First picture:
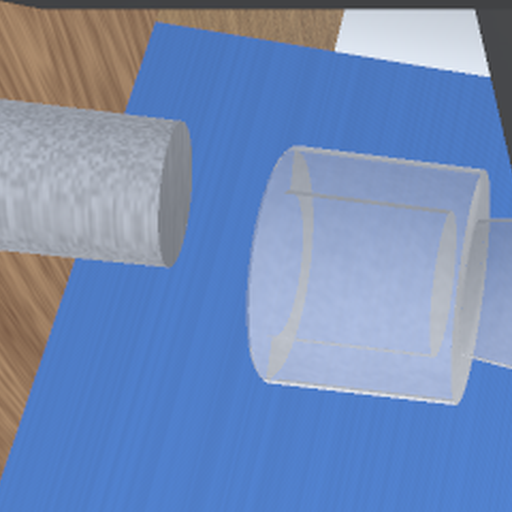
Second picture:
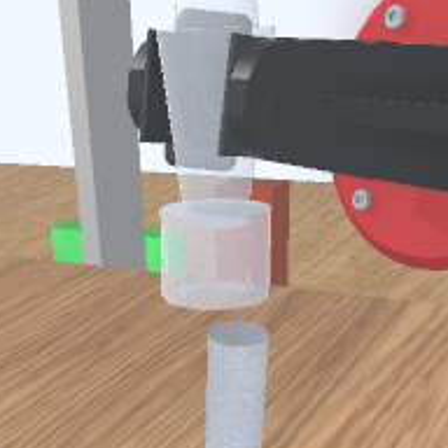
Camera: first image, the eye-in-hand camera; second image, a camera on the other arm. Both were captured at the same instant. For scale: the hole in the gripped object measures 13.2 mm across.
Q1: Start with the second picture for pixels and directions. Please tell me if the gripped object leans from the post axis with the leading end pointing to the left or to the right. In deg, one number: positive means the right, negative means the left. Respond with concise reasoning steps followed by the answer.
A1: Leading end at (215, 296)
50 mm back along its center line: (215, 4)
If it were straight, that would be at (222, 6)
The difference has a component of 7.4 px to the left
At about 5.93 px/mm, that's 7.4 / 5.93 = 1.2 mm
Its tail end leans asin(1.2 / 50) = 1° that way, so its leading end points to the right
Final answer: 1
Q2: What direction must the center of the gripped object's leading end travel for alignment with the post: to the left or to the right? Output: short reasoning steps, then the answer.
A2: Leading end at (215, 296), post at (238, 333)
Gap along the axis ≈ 9.0 mm
Pushed straight on, it lands at (214, 337)
Its miss has a component of 23.6 px to the left
Scale that way ≈ 4.84 px/mm
Offset = 23.6 / 4.84 = 4.9 mm
Final answer: Right
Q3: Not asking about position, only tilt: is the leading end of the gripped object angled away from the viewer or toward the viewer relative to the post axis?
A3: Toward
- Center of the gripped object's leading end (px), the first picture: (282, 264)
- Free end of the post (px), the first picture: (176, 194)
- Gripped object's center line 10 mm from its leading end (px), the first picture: (396, 278)
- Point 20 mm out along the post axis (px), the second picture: (242, 237)
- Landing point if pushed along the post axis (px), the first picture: (175, 253)
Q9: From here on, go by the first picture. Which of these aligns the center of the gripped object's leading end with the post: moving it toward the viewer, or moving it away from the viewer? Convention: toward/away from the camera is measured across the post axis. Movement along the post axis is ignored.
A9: Toward
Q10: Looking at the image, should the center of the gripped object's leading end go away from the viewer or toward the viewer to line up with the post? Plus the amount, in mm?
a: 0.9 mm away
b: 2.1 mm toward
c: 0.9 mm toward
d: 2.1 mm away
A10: b
